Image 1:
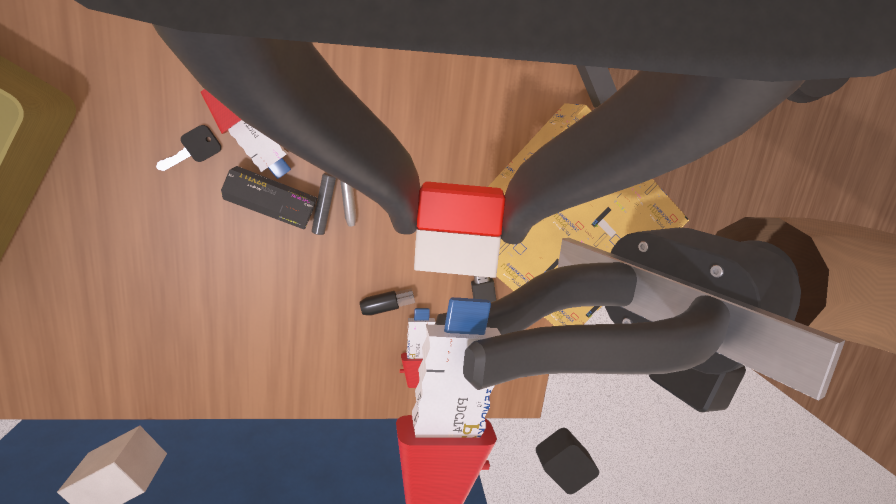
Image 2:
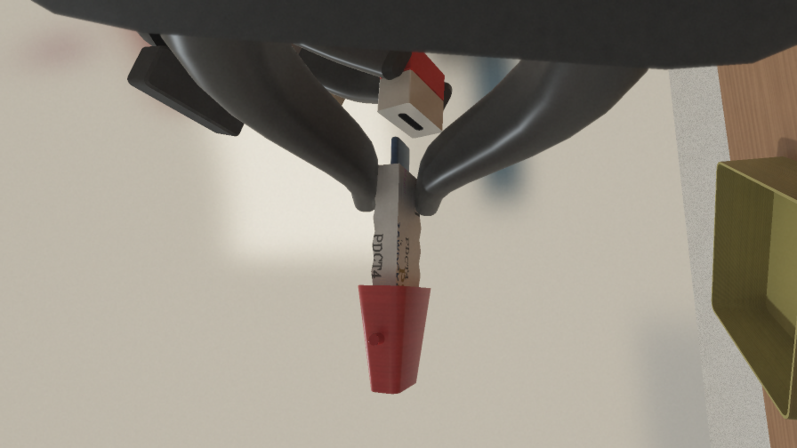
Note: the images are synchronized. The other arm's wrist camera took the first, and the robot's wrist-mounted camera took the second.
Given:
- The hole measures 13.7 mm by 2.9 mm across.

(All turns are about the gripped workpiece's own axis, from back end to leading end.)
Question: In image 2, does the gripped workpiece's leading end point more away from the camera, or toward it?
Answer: away

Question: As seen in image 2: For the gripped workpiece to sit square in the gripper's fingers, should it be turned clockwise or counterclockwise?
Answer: clockwise

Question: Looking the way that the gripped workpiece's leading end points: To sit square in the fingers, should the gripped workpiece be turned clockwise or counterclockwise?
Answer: clockwise
